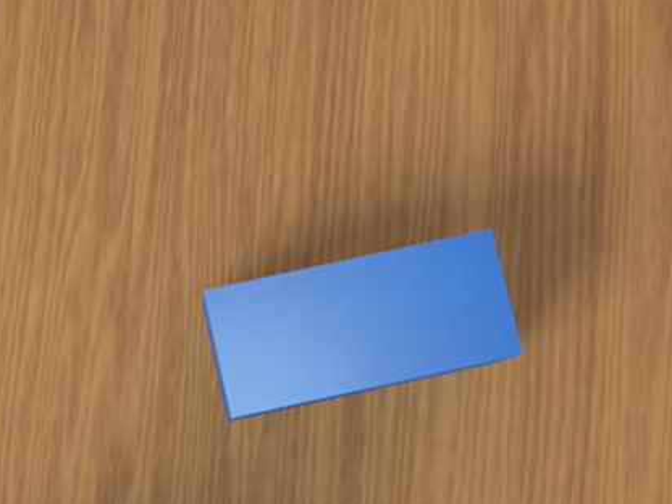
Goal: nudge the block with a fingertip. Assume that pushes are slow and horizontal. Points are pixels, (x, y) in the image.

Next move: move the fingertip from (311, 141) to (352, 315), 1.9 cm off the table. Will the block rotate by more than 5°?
No
